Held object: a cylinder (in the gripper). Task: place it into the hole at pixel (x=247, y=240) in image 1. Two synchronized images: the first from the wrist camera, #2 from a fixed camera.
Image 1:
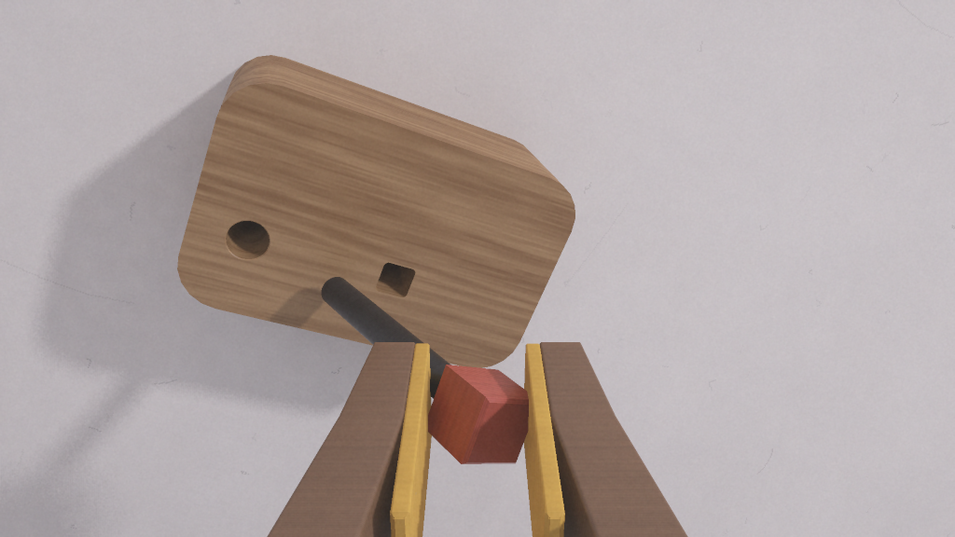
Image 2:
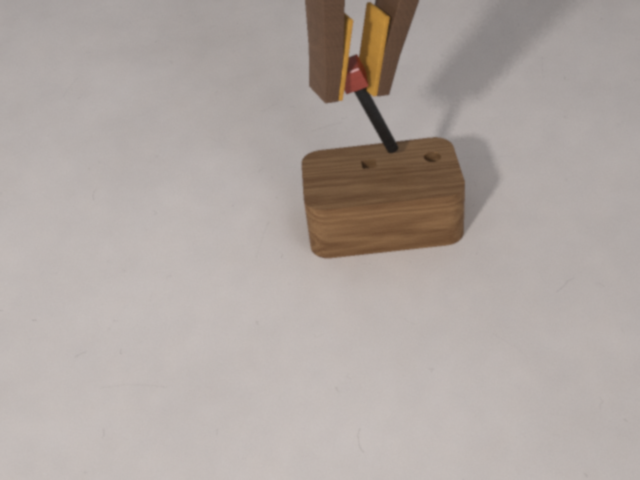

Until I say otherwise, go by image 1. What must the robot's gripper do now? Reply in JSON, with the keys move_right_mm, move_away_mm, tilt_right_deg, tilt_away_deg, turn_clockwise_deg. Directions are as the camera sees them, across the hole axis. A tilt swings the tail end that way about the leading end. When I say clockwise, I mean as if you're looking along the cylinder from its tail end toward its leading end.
{"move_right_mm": -15.3, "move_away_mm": -7.5, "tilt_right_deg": -21, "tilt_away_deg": 5, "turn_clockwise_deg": 0}
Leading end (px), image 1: [335, 290]
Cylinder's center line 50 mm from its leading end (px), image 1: [494, 426]
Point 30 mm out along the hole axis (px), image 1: [234, 323]
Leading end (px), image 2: [392, 148]
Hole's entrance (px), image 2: [432, 156]
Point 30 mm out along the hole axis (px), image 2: [432, 97]
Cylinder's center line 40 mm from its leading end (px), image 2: [358, 86]
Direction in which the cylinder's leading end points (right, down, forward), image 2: [0.41, 0.55, 0.72]
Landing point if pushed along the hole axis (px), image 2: [393, 156]
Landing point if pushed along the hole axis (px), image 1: [334, 280]
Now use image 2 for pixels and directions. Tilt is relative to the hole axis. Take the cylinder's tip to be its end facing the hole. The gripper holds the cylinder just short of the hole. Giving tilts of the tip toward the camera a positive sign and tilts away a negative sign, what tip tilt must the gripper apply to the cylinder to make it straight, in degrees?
+13°
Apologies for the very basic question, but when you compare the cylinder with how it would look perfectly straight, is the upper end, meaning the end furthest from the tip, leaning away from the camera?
No
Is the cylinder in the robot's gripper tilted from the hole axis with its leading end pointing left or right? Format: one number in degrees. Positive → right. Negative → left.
18
